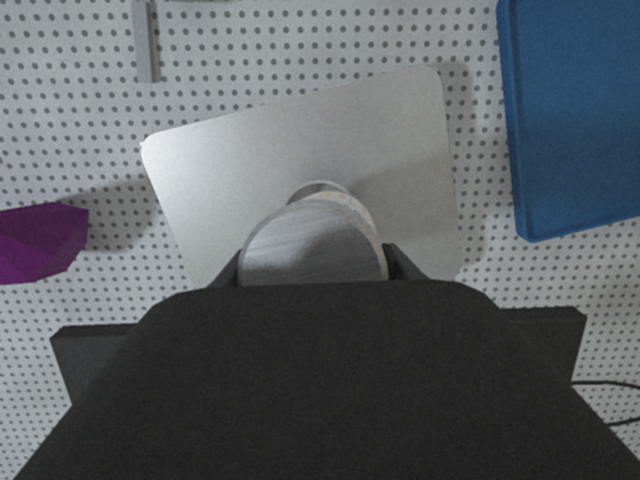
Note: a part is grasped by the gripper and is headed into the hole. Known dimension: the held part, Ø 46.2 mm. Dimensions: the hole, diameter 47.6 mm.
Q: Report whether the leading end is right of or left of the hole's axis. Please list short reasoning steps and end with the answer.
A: Leading end at [331, 233], hole at [320, 219]
Gap along the axis ≈ 39.0 mm
Pushed straight in, it lands at [328, 212]
Its miss has a component of 8.8 px right
Scale that way ≈ 1.56 px/mm
Offset = 8.8 / 1.56 = 5.6 mm
Final answer: Right

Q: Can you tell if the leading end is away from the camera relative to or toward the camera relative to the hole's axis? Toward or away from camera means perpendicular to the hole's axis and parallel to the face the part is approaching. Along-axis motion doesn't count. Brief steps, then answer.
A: Leading end at [331, 233], hole at [320, 219]
Gap along the axis ≈ 39.0 mm
Pushed straight in, it lands at [328, 212]
Its miss has a component of 6.0 px toward the camera
Scale that way ≈ 1.49 px/mm
Offset = 6.0 / 1.49 = 4.0 mm
Final answer: Toward

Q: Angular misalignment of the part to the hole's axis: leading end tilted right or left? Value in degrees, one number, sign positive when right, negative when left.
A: 6

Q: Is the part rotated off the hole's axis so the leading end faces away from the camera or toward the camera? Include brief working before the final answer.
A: Leading end at [331, 233]
50 mm back along its center line: [322, 252]
If it were straight, that would be at [337, 273]
The difference has a component of 21.6 px toward the camera
At about 2.23 px/mm, that's 21.6 / 2.23 = 9.7 mm
Its back end leans asin(9.7 / 50) = 11° that way, so its leading end points away from the camera
Final answer: Away
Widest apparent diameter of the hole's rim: 74 px
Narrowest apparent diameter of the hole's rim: 70 px
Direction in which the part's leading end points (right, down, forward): [0.10, -0.17, 0.98]
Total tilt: 13°
